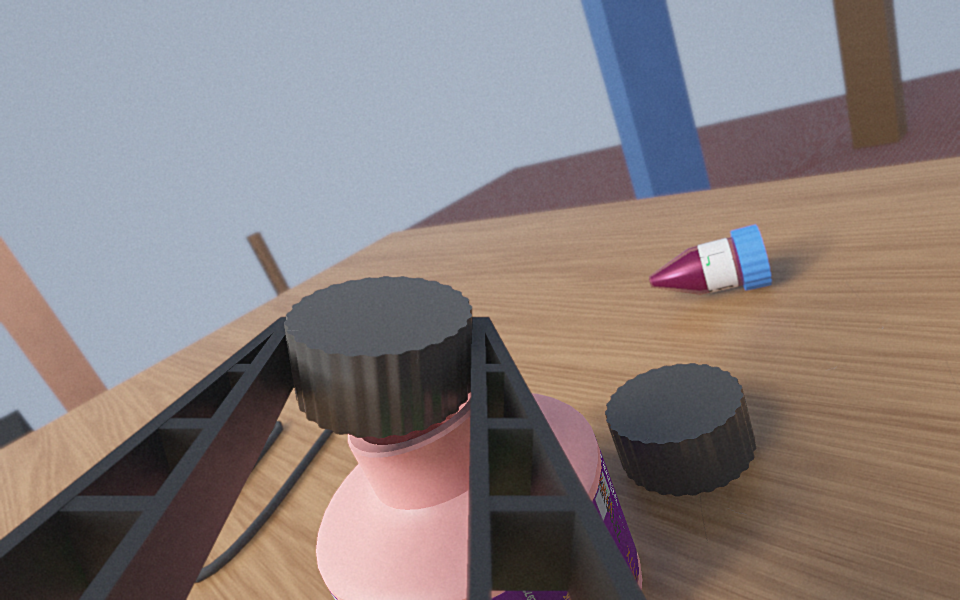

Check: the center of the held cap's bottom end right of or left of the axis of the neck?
left

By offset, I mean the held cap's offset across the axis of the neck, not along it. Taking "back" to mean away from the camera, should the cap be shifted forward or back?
forward

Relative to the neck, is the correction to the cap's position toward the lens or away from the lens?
Toward the lens

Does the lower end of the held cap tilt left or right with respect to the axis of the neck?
left

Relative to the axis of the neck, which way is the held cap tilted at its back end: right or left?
right

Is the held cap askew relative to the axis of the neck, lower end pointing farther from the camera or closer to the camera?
farther

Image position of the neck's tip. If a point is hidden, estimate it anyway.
(416, 404)

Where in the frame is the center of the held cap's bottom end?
(386, 383)

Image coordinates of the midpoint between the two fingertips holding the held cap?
(386, 341)

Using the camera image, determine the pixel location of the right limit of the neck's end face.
(480, 371)

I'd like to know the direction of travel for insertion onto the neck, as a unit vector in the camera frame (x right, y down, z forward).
[0.36, 0.87, 0.34]

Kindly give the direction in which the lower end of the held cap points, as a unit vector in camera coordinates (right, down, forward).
[0.00, 0.91, 0.42]

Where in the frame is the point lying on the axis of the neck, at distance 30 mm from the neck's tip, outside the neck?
(370, 309)

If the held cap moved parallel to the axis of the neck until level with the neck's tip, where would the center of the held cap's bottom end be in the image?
(399, 409)

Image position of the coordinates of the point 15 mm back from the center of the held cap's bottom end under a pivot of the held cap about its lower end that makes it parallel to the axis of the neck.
(362, 336)
